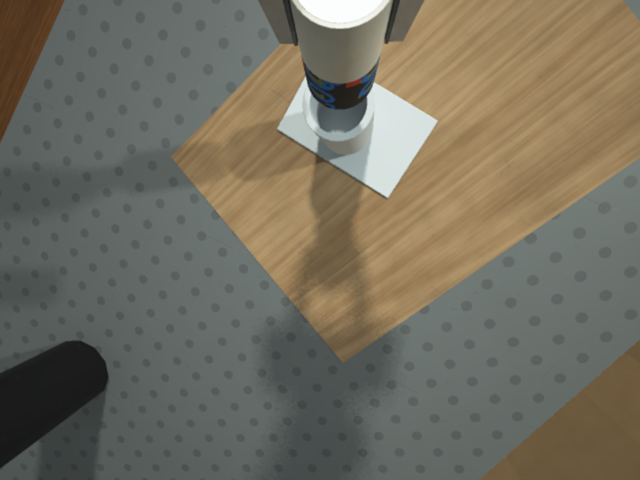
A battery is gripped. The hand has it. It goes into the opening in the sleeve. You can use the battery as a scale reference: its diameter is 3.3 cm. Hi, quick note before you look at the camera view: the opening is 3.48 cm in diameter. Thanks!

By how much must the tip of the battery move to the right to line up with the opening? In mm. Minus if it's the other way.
-5.4
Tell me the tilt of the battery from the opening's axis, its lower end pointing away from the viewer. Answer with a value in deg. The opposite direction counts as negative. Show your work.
Lower end at (340, 75)
30 mm back along its center line: (340, 36)
If it were straight, that would be at (333, 48)
The difference has a component of 8.2 px away from the viewer
At about 2.72 px/mm, that's 8.2 / 2.72 = 3.0 mm
Its tail end leans asin(3.0 / 30) = 6° that way, so its lower end points toward the viewer
Answer: -6
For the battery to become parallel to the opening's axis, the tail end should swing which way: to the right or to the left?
left
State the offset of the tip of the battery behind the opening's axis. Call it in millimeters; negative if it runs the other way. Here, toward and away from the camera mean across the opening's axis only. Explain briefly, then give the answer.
Lower end at (340, 75), opening at (338, 103)
Gap along the axis ≈ 35.8 mm
Pushed straight in, it lands at (345, 96)
Its miss has a component of 3.7 px away from the viewer
Scale that way ≈ 1.75 px/mm
Offset = 3.7 / 1.75 = 2.1 mm
Answer: +2.1
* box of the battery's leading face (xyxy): [306, 41, 374, 109]
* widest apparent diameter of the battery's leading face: 70 px
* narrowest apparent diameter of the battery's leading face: 67 px
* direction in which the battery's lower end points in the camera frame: [0.05, -0.02, 1.00]
